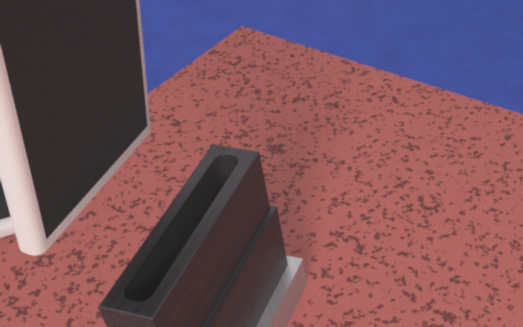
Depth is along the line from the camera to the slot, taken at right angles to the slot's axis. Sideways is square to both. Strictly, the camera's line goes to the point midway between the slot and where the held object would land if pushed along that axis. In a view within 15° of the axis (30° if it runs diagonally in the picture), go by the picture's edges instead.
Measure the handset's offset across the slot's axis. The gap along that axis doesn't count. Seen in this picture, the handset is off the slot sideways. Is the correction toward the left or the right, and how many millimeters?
Toward the right, 25.3 mm
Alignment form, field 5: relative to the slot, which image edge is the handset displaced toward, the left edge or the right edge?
Left edge
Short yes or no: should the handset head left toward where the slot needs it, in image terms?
No
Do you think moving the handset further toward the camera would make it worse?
No
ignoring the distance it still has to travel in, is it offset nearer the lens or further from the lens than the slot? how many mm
further from the lens, 23.3 mm
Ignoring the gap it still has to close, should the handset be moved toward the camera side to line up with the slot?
Yes
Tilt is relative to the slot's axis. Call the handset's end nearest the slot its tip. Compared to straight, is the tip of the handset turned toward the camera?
No
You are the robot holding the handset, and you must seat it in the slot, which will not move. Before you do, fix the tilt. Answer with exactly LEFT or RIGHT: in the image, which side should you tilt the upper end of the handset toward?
LEFT
